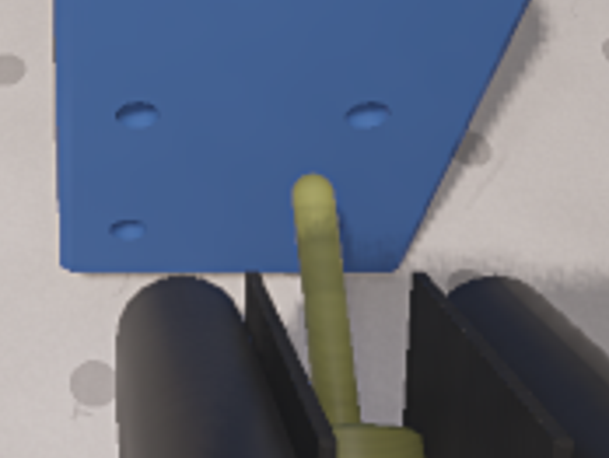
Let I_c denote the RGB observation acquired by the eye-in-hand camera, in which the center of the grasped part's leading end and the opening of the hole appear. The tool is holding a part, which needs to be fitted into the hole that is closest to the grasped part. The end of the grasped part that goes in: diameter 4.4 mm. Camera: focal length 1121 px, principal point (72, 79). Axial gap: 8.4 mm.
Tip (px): (310, 175)
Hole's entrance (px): (367, 115)
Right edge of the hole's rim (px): (389, 111)
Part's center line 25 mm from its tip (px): (337, 415)
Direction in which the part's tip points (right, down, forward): [-0.01, -0.89, 0.45]
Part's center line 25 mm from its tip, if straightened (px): (345, 402)
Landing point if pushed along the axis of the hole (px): (301, 111)

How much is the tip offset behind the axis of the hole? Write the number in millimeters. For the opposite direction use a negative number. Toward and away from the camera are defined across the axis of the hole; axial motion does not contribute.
-2.7

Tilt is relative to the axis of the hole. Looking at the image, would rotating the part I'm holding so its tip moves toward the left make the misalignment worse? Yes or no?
No

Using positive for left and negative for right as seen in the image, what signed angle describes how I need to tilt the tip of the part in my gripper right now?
3°

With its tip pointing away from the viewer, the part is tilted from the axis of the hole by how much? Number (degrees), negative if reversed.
-11

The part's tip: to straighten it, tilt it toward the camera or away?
Away, by 11°.
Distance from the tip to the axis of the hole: 7.5 mm
